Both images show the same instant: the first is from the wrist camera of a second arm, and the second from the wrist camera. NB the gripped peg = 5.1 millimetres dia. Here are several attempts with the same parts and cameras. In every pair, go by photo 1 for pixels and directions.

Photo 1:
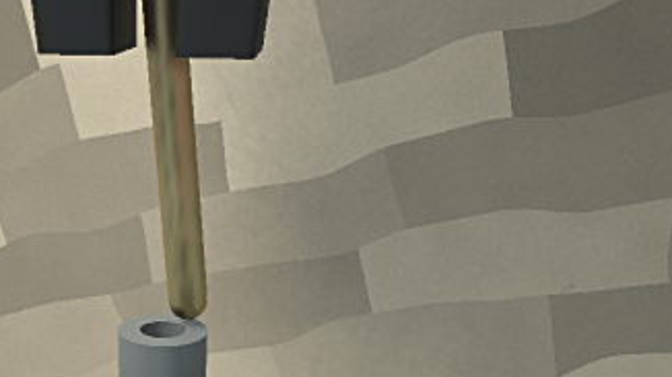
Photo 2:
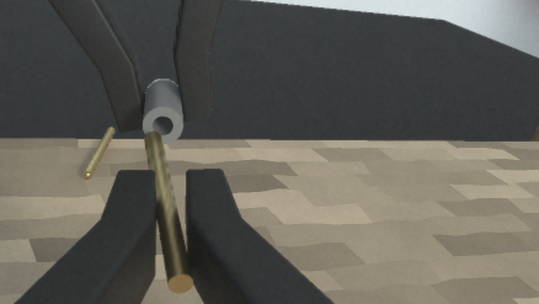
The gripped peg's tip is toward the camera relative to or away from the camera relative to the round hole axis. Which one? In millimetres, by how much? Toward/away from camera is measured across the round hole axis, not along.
Away, 2.3 mm
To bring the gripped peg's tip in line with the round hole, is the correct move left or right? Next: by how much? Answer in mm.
Left, 3.4 mm
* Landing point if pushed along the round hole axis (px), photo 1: [189, 323]

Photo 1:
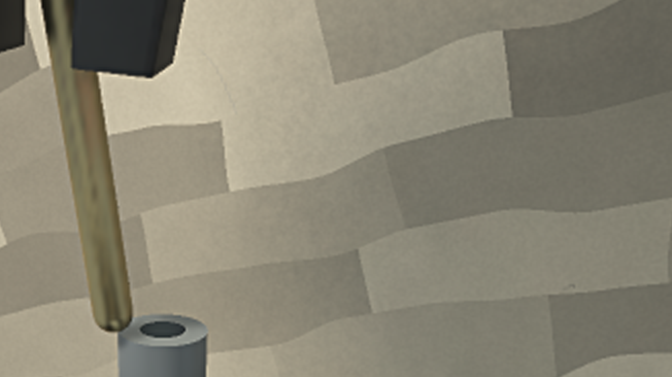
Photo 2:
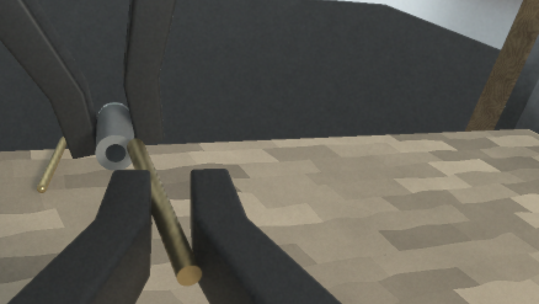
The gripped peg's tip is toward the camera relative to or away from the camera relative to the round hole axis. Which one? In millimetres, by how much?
Toward, 2.0 mm
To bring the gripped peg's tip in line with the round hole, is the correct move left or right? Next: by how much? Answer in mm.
Right, 5.9 mm
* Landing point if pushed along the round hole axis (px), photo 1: [116, 335]

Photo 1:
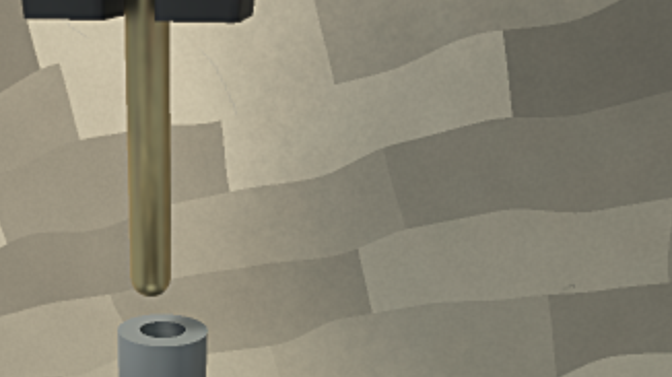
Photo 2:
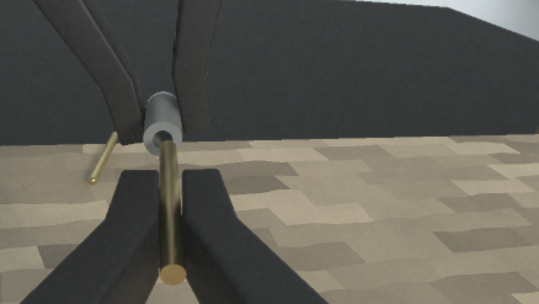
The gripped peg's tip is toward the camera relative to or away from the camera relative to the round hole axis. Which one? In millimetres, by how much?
0.0 mm
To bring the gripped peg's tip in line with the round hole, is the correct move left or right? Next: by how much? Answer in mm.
Right, 1.5 mm
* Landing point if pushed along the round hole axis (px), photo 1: [150, 329]

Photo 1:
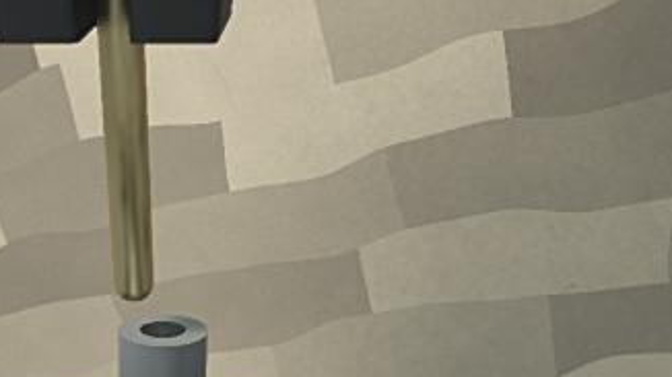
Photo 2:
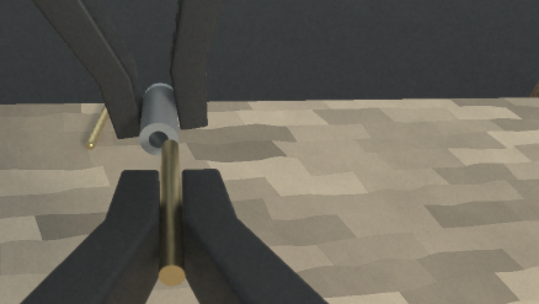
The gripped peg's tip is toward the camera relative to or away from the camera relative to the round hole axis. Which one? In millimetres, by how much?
Toward, 0.4 mm
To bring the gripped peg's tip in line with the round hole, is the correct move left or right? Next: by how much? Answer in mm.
Right, 3.6 mm
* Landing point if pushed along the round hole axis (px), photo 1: [134, 330]

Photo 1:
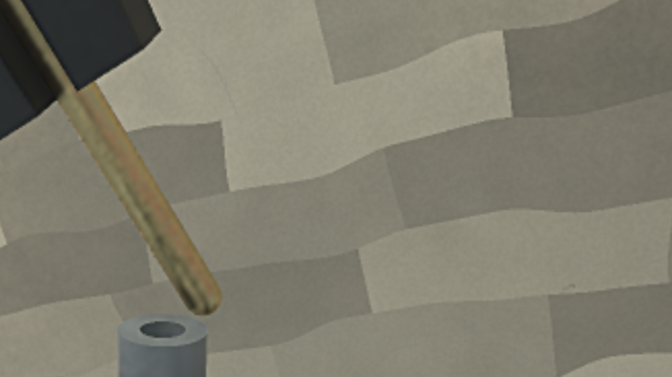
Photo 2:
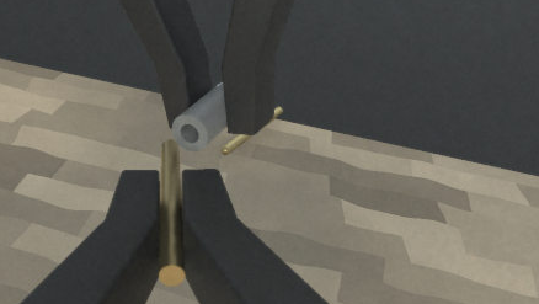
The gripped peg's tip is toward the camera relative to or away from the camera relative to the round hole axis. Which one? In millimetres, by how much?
Away, 3.7 mm
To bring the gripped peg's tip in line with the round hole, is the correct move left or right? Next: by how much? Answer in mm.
Left, 6.4 mm
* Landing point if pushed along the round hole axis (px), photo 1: [212, 320]
